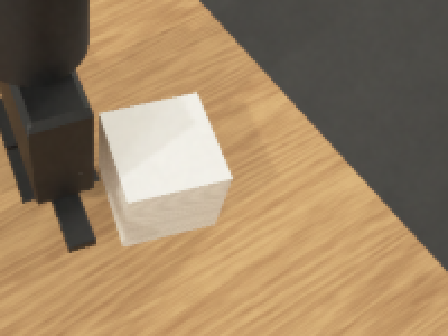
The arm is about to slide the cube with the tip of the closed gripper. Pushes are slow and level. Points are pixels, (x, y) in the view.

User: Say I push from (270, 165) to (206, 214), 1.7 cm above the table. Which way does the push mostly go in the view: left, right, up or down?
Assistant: left

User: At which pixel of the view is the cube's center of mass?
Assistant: (159, 171)

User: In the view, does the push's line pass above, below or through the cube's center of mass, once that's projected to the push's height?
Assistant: Below it

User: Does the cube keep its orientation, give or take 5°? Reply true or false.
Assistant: false
